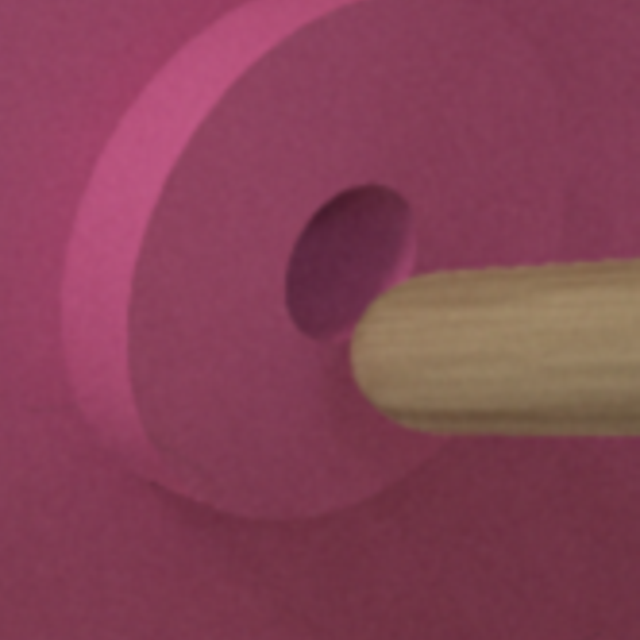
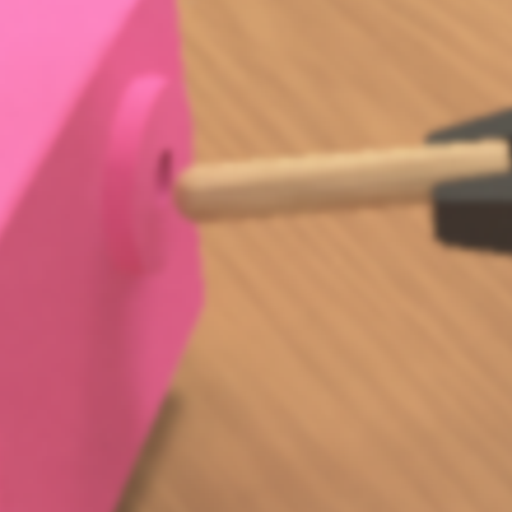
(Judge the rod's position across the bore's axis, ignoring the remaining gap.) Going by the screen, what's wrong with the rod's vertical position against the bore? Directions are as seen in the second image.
It's low
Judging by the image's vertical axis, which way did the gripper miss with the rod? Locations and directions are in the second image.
Down
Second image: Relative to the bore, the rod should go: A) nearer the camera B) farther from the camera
B
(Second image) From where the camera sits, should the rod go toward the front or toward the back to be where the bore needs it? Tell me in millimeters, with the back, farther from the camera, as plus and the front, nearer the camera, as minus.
+2 mm
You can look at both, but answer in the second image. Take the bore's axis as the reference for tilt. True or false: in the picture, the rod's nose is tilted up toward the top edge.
False
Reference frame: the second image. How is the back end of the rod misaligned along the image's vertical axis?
Tilted up
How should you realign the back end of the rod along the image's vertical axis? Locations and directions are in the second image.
Tilt it down
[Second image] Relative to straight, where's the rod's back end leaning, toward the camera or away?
It's leaning away from the camera.
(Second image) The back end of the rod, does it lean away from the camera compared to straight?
Yes
